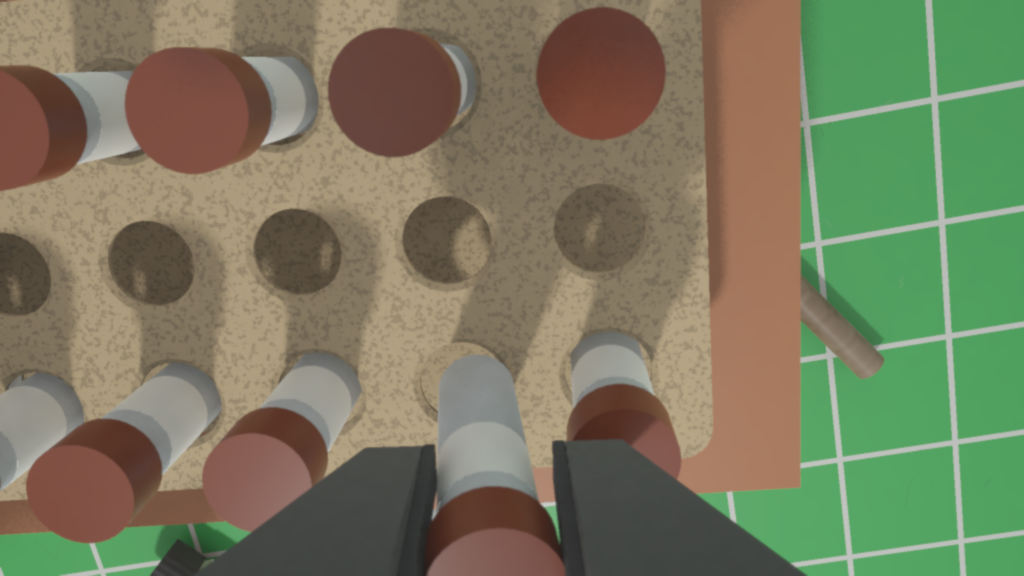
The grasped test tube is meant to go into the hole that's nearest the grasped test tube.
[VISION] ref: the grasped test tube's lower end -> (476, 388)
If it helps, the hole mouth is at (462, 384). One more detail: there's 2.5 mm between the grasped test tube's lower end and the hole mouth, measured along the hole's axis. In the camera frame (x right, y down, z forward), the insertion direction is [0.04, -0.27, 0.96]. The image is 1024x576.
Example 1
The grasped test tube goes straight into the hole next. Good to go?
Not yet. Swing the grasped test tube's tail end 7° to the left, pivoting on its tip. Move the grasped test tube 2.6 mm to the left and 1.1 mm away from the viewer. Then push it straight in.
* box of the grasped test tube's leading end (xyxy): [442, 356, 509, 419]
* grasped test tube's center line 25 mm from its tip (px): (482, 451)
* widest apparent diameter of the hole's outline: 86 px
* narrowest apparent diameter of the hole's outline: 80 px
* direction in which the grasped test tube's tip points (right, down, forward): [-0.09, -0.26, 0.96]
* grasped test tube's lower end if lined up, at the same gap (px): (460, 390)
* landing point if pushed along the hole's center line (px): (477, 382)
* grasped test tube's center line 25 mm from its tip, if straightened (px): (461, 452)
